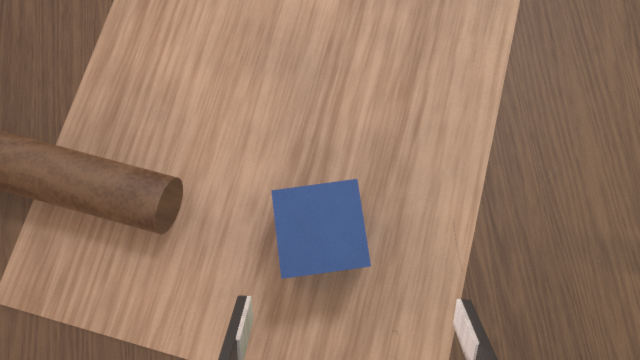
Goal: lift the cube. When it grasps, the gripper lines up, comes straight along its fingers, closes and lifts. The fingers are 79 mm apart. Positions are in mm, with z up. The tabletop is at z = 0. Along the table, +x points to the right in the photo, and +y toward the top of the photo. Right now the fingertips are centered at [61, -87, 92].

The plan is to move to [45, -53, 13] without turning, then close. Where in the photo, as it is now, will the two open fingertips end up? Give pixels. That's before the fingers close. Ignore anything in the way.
[249, 237] and [384, 239]

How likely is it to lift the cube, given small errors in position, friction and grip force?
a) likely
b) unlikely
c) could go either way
a
